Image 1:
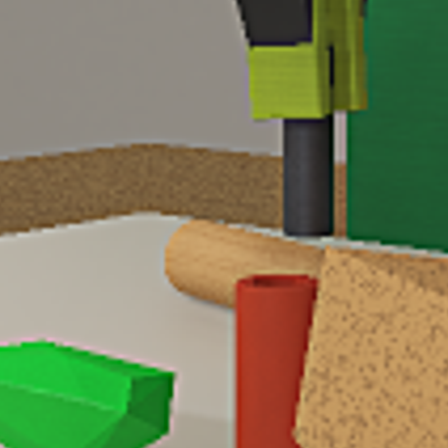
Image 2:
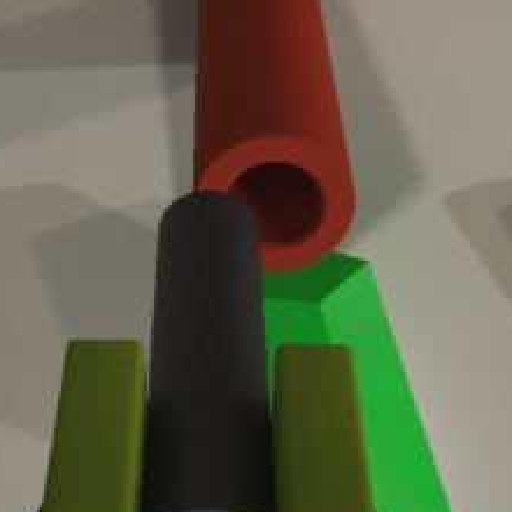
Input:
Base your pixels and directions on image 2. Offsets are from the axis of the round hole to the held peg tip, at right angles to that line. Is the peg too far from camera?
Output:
No
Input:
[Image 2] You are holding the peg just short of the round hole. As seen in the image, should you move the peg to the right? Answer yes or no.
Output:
Yes
